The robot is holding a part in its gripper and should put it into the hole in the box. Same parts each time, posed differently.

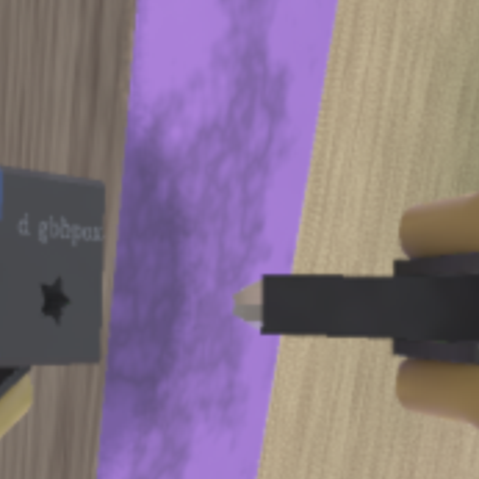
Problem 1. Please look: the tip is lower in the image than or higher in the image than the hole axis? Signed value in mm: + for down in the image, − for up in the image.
0.0
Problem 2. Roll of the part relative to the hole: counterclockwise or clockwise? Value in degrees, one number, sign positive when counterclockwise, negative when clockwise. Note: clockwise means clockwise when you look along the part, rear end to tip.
0
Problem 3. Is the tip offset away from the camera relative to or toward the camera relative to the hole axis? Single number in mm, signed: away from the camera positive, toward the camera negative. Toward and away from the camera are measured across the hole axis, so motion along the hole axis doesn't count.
0.0
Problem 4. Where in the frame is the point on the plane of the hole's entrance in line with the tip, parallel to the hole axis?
(54, 300)
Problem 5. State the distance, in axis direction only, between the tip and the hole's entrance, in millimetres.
28.0 mm

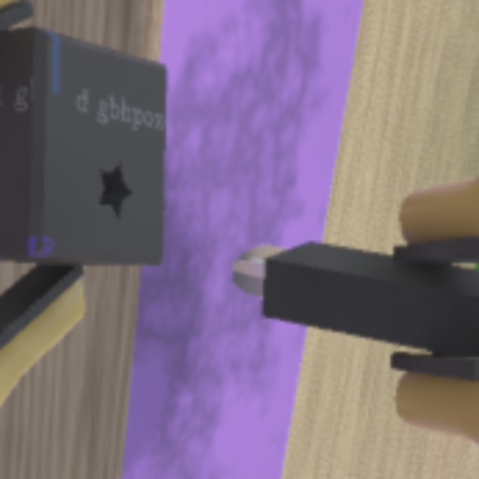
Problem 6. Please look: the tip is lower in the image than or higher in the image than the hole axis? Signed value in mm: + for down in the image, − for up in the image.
9.6
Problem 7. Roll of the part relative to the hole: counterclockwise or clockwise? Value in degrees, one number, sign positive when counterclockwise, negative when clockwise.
13
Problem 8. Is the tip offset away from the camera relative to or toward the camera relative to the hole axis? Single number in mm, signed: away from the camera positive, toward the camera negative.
7.6
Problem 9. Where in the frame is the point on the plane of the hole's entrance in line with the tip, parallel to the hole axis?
(152, 268)
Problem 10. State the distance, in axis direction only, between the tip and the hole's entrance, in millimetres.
12.2 mm
